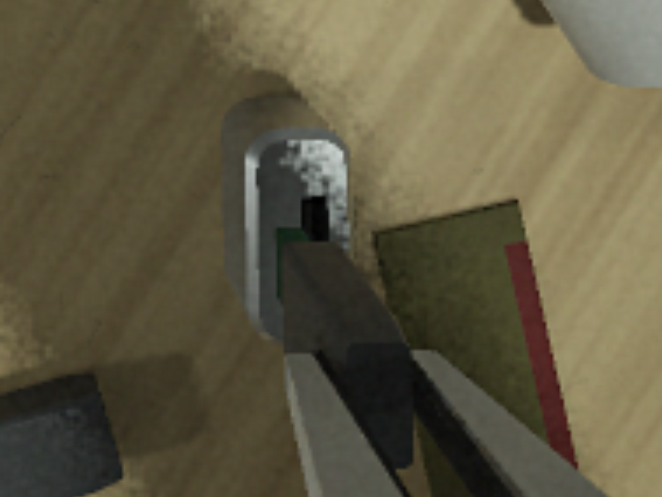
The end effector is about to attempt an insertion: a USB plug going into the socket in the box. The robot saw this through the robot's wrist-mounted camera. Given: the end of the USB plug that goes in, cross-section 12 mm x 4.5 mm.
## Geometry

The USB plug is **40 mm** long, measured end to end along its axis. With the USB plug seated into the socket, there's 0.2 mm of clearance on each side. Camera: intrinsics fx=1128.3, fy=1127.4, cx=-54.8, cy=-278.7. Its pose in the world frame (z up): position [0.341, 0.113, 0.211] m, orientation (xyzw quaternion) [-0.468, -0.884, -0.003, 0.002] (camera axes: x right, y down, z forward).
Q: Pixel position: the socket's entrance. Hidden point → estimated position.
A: x=315, y=231
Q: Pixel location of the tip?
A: x=289, y=262
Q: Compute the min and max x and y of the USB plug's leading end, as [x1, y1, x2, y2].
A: [275, 226, 303, 298]
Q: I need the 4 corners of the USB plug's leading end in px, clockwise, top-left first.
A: x=275, y=227, x=301, y=226, x=303, y=297, x=276, y=298
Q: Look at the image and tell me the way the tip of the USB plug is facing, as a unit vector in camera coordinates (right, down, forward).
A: [0.01, 0.01, 1.00]
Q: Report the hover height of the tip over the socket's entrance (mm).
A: 12
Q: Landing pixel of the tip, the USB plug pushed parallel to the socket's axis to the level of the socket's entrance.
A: x=268, y=230
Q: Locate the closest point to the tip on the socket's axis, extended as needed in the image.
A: x=338, y=263
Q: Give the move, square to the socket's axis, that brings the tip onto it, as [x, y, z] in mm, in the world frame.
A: [-4.6, 7.0, 0.0]
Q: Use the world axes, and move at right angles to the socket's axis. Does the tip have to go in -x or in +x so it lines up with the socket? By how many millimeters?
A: 5 mm -x
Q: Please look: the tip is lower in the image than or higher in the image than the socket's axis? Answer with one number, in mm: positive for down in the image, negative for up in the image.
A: 0
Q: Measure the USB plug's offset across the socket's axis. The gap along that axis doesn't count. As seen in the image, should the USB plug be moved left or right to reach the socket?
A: Right
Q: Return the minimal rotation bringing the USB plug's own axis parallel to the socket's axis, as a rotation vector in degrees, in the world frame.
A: [-1, 0, 0]
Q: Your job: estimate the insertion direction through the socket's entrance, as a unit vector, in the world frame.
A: [0.00, 0.00, -1.00]
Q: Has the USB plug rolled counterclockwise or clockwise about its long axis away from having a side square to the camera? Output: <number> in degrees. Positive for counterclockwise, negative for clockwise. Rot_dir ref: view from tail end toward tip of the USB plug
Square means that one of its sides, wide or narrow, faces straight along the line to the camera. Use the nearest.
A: -31
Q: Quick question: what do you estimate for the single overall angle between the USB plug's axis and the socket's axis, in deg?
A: 1
